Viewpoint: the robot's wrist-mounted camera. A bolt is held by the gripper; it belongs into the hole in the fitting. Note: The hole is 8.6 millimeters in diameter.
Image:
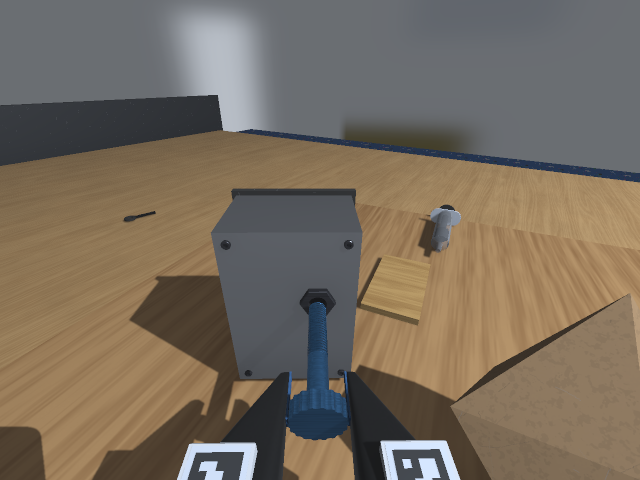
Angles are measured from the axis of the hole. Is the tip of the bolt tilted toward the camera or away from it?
toward
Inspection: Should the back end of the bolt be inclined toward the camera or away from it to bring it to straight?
The back end should be inclined 2.2° toward the camera.
